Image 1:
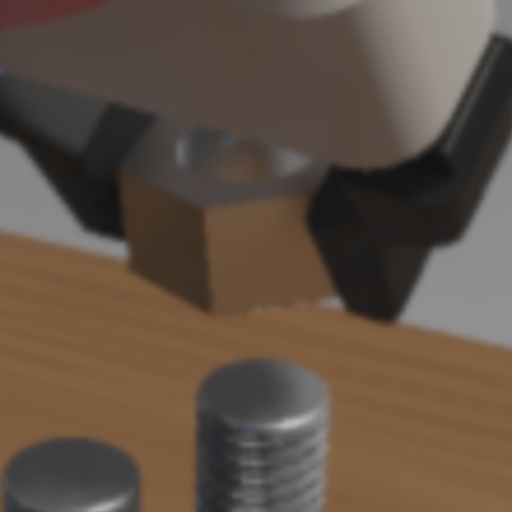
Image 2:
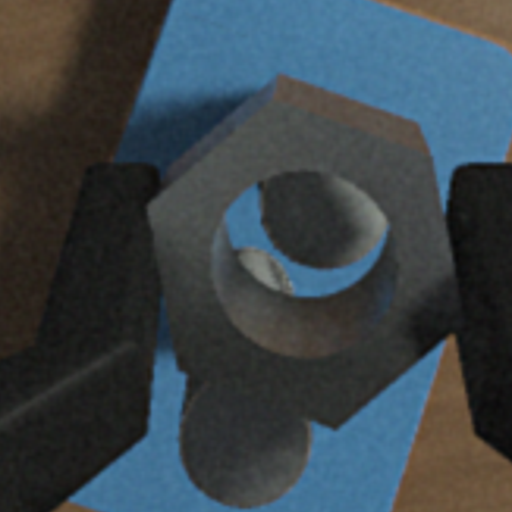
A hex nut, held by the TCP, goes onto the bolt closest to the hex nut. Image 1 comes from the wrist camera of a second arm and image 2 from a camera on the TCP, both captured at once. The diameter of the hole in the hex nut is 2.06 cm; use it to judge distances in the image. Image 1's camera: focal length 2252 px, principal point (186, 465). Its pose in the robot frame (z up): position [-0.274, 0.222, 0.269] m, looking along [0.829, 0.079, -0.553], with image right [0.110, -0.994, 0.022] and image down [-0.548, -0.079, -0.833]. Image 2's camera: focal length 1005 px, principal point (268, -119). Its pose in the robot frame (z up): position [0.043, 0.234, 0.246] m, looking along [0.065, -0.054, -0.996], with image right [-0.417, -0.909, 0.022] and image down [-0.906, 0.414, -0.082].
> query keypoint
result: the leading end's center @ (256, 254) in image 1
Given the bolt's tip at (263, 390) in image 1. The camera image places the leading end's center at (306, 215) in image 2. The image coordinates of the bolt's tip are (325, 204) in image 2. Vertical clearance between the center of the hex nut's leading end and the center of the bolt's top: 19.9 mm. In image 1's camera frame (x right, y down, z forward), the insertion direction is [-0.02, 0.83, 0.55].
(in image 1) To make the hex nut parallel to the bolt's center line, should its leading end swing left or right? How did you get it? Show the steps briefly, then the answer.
Leading end at (256, 254)
10 mm back along its center line: (252, 192)
If it were straight, that would be at (259, 191)
The difference has a component of 6.9 px left
At about 7.1 px/mm, that's 6.9 / 7.1 = 1.0 mm
Its rear end leans asin(1.0 / 10) = 6° that way, so its leading end points right
Final answer: left
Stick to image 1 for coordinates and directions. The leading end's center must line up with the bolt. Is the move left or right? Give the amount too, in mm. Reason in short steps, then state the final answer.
Leading end at (256, 254), bolt at (263, 390)
Gap along the axis ≈ 19.9 mm
Pushed straight on, it lands at (251, 373)
Its miss has a component of 13.3 px left
Scale that way ≈ 6.78 px/mm
Offset = 13.3 / 6.78 = 2.0 mm
Final answer: 2.0 mm right
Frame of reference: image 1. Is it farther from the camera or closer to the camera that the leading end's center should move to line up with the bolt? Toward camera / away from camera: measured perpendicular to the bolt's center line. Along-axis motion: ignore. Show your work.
Image 1: leading end at (256, 254), bolt at (263, 390)
Image 2: leading end at (306, 215), bolt at (325, 204)
Let g be the gap along the axis, d the offset away from image 1's camera, and s the offset to the right in image 1
s ≈ -2.0 mm
In image 1 it looks 19.4 mm out along the axis: 0.85 g + 0.52 d = 19.4
In image 2 it looks 0.6 mm out along the axis: 0.24 g - 0.96 d - 0.16 s = 0.6
Solving: g = 20.0 mm, d = 4.7 mm
Final answer: closer
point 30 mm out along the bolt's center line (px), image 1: (272, 206)
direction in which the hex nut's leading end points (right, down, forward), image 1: [0.08, 0.82, 0.56]
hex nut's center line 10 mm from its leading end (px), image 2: (305, 242)
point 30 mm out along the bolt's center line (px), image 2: (346, 265)
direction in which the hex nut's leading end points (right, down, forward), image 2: [0.06, 0.02, 1.00]
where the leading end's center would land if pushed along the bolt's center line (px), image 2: (298, 181)
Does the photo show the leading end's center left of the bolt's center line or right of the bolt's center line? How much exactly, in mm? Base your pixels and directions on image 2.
3.9 mm left
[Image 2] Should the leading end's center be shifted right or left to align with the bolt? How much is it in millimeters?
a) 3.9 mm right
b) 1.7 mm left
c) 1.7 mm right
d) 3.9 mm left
a
